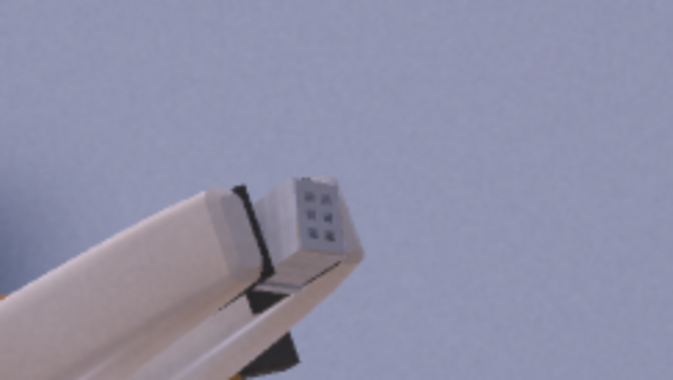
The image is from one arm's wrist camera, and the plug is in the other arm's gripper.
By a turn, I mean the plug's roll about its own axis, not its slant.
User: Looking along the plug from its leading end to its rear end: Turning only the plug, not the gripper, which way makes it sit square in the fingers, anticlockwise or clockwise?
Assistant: anticlockwise
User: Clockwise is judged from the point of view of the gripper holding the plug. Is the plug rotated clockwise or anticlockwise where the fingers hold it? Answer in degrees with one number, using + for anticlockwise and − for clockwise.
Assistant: 16.2
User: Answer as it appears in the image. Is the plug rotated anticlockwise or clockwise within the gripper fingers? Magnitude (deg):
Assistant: clockwise, 16.2 degrees
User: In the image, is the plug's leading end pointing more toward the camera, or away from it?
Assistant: toward
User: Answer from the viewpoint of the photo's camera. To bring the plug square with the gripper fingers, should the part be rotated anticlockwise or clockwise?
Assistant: anticlockwise
